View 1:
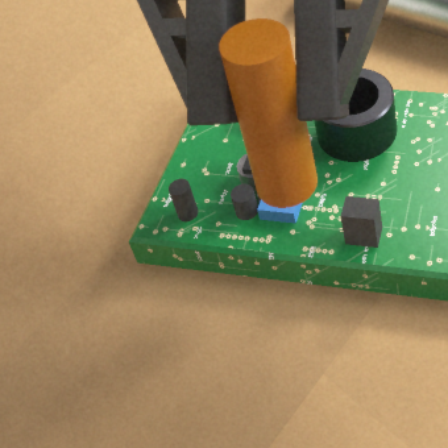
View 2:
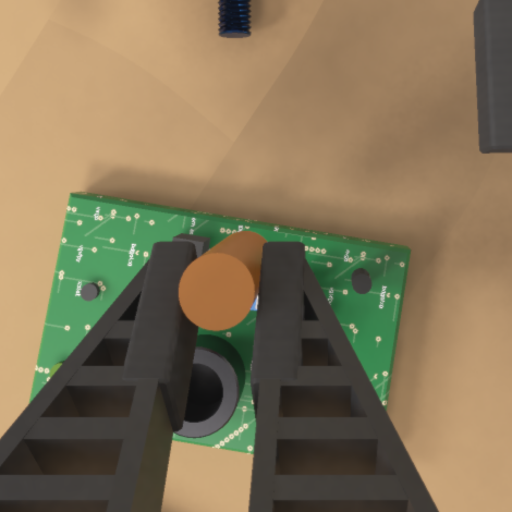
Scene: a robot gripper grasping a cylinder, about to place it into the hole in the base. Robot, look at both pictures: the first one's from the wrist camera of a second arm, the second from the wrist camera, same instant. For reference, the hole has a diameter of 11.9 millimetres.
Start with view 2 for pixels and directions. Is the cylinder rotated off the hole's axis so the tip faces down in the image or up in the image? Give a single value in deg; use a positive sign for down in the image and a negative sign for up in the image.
0.0

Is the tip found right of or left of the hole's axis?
Right

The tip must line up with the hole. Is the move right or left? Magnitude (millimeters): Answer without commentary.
11 mm left

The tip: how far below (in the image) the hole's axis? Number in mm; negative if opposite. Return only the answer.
-27

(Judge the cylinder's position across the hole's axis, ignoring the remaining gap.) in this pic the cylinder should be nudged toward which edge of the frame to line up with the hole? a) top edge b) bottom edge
b

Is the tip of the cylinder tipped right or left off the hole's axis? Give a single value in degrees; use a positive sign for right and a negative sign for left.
0.0

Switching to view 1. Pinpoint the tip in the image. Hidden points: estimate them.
(287, 183)

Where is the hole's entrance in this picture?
(352, 95)

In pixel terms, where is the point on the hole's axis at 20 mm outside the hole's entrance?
(342, 25)

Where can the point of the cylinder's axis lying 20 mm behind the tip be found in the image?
(270, 109)

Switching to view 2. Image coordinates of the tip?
(244, 259)

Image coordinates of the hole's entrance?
(194, 392)

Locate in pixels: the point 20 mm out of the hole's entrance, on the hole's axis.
(173, 428)

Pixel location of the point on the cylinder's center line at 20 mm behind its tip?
(231, 275)

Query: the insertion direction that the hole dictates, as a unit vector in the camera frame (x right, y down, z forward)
[0.00, 0.09, 1.00]

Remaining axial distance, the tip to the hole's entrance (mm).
5 mm

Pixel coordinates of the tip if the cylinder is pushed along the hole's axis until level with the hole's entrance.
(247, 256)

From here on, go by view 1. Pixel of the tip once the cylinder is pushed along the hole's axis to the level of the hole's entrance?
(290, 198)
